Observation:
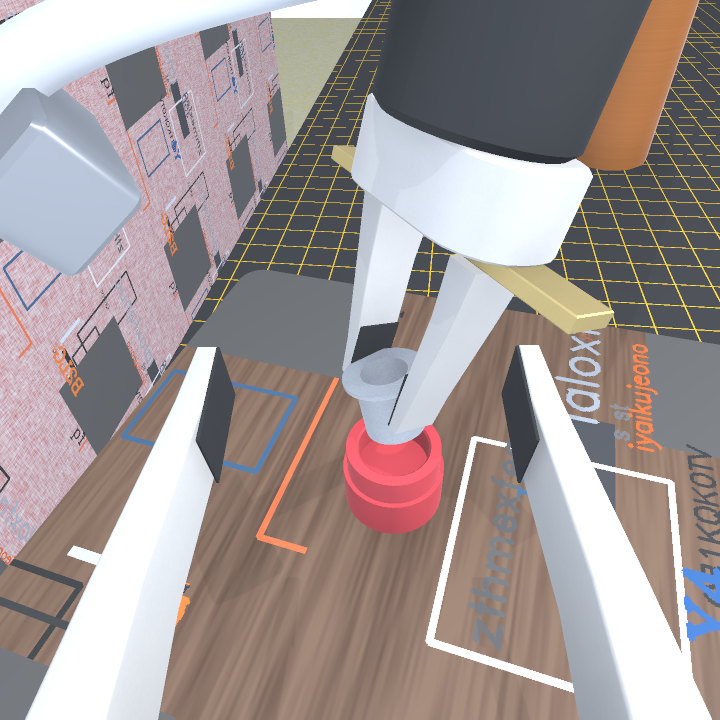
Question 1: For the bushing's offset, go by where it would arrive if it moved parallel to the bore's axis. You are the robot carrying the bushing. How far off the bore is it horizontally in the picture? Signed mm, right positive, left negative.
+0.9 mm
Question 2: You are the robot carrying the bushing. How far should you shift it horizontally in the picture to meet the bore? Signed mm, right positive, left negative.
-0.9 mm
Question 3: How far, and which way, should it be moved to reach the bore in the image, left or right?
0.9 mm left
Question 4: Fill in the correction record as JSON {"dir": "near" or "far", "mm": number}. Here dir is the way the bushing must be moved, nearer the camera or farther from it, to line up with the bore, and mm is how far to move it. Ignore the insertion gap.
{"dir": "near", "mm": 4.4}
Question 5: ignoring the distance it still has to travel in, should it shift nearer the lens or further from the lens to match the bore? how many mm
nearer the lens, 4.4 mm
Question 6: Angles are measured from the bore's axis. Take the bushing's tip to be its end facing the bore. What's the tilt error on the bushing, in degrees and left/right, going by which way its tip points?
11° right
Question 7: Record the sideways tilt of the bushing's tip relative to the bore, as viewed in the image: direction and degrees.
Right, 11°
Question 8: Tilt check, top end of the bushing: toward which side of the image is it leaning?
Left
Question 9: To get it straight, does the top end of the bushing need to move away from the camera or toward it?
Toward
